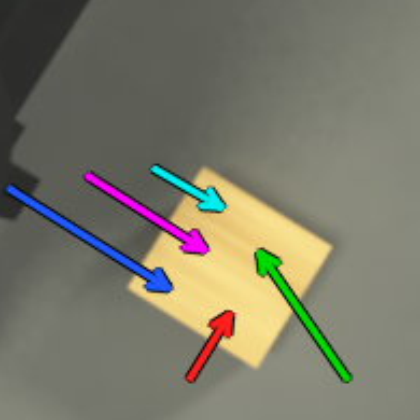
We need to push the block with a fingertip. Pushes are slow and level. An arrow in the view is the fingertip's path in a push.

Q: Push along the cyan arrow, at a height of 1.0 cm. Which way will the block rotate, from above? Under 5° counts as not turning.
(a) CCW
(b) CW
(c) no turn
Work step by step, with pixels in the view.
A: The push goes from (154, 168) to (220, 206).
In the view, it goes mostly right.
The center of mass is at (232, 268).
The push's line passes above the center of mass.
Pushing right, above the center of mass, turns it clockwise.
Answer: b
